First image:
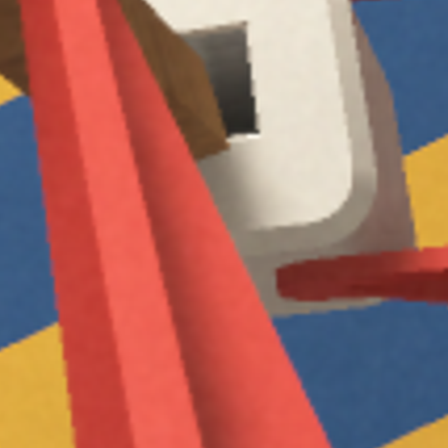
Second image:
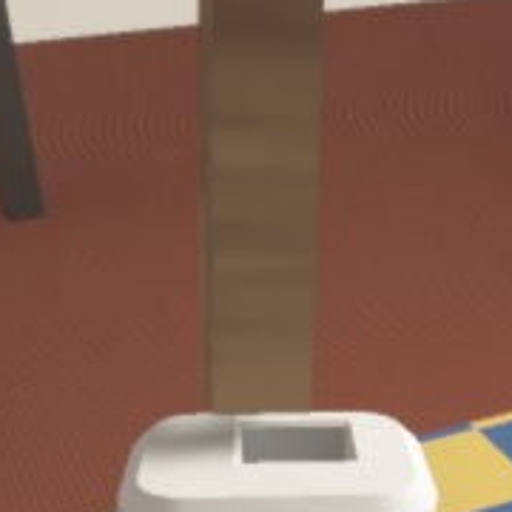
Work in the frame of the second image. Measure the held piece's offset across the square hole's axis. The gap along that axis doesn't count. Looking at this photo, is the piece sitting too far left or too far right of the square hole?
It's sitting too far left.
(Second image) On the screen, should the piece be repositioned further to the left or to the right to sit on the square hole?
It should be repositioned further to the right.
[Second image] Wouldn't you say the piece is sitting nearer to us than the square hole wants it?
No
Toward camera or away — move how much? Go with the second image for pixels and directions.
2.8 mm toward the camera.
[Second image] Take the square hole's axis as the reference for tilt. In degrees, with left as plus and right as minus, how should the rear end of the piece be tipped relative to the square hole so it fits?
+2.2°
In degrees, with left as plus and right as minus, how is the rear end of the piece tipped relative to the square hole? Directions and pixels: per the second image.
-2.2°
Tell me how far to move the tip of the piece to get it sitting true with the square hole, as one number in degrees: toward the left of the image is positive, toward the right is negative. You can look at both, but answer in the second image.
-2.2°
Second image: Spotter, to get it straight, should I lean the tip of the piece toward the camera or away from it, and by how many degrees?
Away from the camera, 4.8°
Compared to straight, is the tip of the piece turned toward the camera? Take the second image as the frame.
Yes
